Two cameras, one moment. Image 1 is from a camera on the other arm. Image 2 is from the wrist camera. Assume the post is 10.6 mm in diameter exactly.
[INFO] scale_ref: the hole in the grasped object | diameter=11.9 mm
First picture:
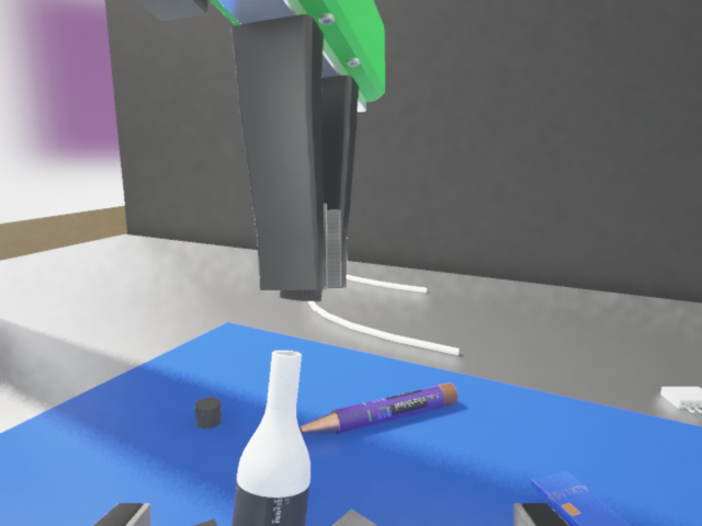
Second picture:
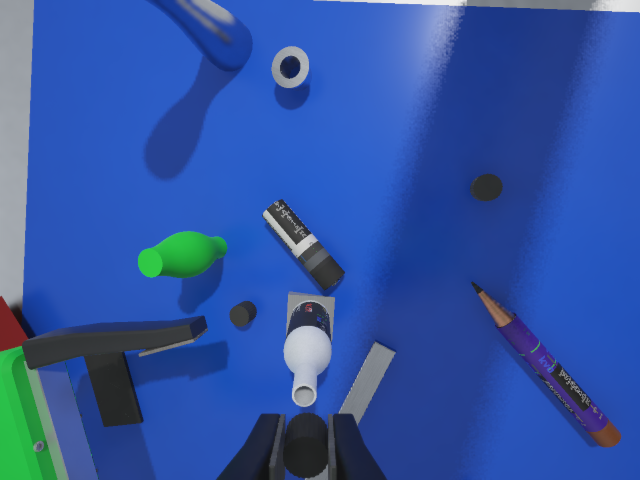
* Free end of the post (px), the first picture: (287, 353)
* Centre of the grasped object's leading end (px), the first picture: (300, 299)
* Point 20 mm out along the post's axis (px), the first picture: (292, 299)
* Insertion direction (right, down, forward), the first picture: [-0.11, 0.99, 0.00]
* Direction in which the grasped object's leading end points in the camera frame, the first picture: [-0.11, 0.99, 0.00]
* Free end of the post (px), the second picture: (304, 395)
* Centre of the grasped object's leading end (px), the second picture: (307, 431)
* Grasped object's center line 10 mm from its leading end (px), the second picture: (306, 451)
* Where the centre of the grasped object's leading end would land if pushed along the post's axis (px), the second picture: (308, 400)
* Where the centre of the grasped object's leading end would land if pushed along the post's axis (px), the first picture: (294, 353)

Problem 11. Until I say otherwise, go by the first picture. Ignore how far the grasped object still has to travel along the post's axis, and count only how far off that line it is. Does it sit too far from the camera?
Yes.

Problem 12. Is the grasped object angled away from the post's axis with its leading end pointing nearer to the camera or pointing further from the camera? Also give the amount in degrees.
0°
